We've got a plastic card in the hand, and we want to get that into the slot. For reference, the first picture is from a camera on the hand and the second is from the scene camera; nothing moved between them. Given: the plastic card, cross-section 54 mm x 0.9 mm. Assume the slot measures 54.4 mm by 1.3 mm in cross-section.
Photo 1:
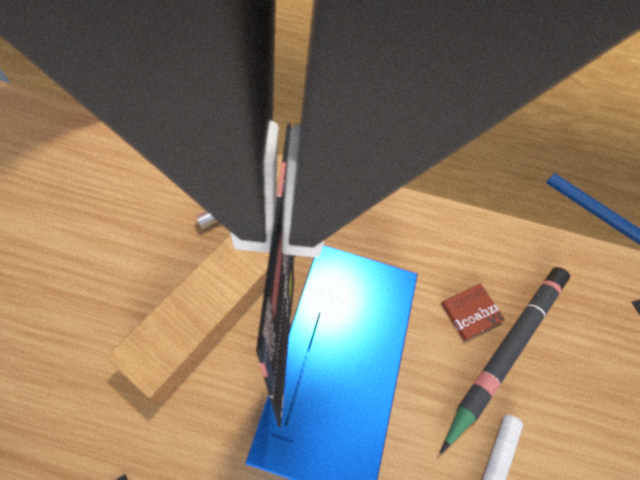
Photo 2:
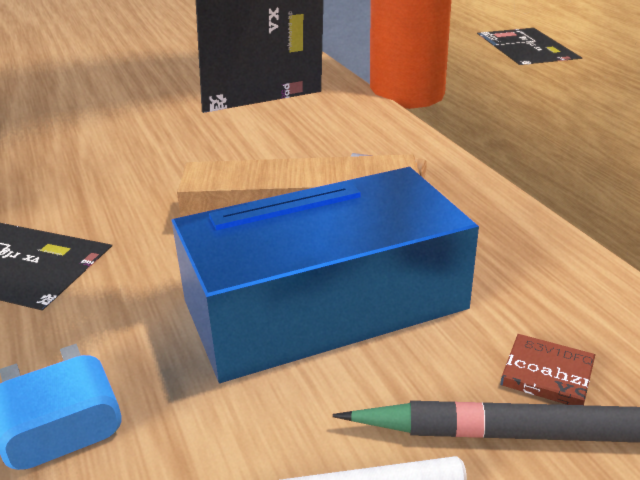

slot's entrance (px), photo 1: (304,365)
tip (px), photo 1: (287,349)
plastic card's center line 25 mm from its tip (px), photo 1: (285,325)
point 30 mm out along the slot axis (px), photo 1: (307,352)
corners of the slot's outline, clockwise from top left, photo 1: (318,313), (320,314), (287,423), (285,422)
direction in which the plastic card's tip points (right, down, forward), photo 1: [-0.04, 0.53, 0.84]
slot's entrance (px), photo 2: (286,202)
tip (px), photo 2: (264,101)
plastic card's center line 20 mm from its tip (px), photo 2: (263,50)
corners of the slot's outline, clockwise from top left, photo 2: (225,215), (342,188), (344,190), (226,216)
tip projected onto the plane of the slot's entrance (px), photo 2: (271,196)
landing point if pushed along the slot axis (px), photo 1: (286,368)
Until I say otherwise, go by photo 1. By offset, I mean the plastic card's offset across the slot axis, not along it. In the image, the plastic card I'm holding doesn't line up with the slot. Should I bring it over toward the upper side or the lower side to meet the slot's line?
upper
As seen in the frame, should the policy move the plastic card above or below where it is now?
Above
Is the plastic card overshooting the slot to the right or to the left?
left
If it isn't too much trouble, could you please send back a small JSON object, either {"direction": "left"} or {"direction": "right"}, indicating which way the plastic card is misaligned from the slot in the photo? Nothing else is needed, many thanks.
{"direction": "left"}
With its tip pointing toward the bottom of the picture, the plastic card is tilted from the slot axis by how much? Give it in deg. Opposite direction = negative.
+5
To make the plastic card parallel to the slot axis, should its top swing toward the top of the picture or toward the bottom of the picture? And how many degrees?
down, 5 degrees
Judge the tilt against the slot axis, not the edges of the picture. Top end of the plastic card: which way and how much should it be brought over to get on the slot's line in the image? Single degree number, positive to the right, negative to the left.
2°
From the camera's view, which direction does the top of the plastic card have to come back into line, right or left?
Right
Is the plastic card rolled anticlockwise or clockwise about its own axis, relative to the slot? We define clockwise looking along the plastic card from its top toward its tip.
anticlockwise
